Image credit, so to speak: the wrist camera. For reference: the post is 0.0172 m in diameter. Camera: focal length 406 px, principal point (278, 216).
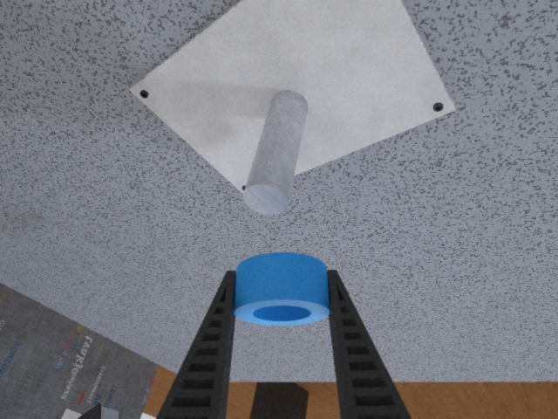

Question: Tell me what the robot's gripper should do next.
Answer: Tilt the held collar's back end 11.4° left and 7.7° to the near side, pivoting on its leading end. Move the held collar 11 mm left and 13 mm to the near side. Then slide it straight on.
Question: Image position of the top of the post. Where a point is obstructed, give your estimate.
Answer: (265, 200)
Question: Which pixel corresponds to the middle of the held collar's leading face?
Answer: (281, 269)
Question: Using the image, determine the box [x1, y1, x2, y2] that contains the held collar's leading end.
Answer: [236, 251, 326, 284]
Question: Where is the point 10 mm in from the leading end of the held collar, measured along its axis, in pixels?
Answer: (281, 296)
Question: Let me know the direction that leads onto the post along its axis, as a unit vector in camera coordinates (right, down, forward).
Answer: [0.17, -0.78, 0.60]
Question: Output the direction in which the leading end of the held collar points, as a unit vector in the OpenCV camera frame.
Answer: [-0.01, -0.88, 0.48]
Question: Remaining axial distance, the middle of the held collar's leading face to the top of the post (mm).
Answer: 20 mm
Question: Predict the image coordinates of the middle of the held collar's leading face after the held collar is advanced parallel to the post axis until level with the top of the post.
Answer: (289, 227)
